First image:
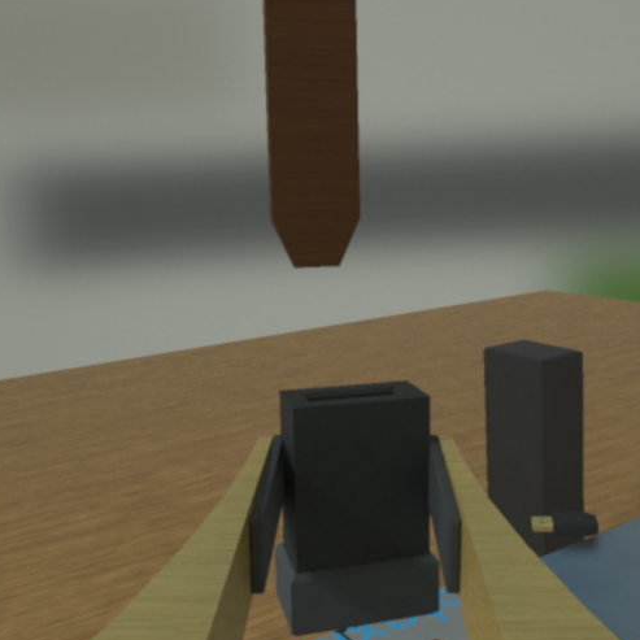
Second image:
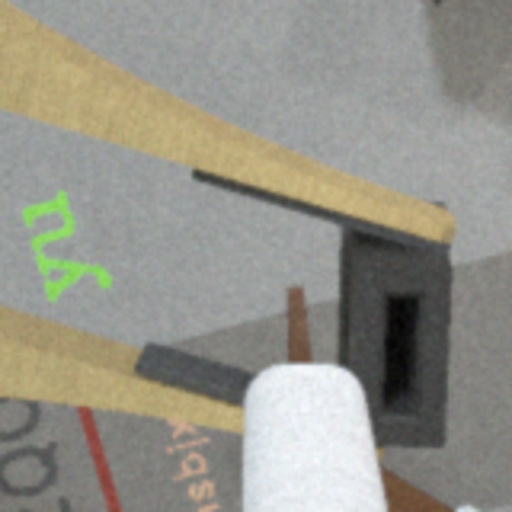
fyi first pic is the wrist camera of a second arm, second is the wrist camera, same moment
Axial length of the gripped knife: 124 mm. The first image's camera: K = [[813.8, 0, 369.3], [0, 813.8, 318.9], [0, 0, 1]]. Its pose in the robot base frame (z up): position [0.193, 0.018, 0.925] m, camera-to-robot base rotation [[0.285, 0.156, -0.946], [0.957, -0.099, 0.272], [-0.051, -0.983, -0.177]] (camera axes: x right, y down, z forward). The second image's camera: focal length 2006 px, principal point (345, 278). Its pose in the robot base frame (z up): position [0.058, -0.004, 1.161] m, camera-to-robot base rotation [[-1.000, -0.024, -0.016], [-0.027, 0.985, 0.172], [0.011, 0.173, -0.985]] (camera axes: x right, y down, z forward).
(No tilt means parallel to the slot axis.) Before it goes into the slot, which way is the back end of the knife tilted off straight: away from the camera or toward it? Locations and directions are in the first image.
The back end is tilted 2° away from the camera.
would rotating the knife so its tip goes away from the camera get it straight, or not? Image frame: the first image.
yes
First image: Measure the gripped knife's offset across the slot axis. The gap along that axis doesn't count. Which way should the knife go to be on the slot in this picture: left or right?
right
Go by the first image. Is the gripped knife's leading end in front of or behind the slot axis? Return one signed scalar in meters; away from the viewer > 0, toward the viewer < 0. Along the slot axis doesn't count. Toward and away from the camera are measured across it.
-0.0171
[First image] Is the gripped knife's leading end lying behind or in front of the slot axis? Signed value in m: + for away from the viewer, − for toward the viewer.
-0.0171
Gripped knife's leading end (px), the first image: (316, 267)
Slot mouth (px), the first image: (353, 393)
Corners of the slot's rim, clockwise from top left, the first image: (306, 394), (392, 387), (400, 392), (311, 400)
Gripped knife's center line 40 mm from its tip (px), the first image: (310, 18)
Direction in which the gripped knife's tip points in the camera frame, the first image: [0.02, 0.99, 0.13]
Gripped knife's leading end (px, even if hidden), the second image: (294, 330)
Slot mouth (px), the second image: (400, 357)
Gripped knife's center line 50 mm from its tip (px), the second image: (304, 447)
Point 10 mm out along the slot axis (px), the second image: (403, 376)
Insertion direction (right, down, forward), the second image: [-0.01, -0.22, 0.98]
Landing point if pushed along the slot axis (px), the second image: (296, 284)
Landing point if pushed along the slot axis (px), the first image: (319, 418)
